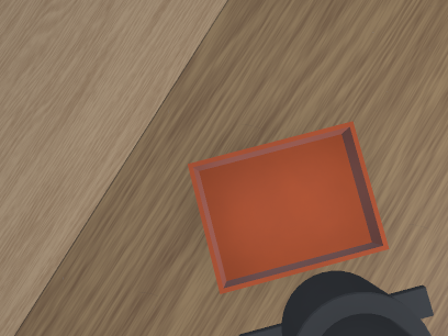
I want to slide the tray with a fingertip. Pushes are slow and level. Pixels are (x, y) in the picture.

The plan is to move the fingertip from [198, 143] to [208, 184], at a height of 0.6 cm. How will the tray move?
It slides, and turns counterclockwise by about 10° (seen from above).
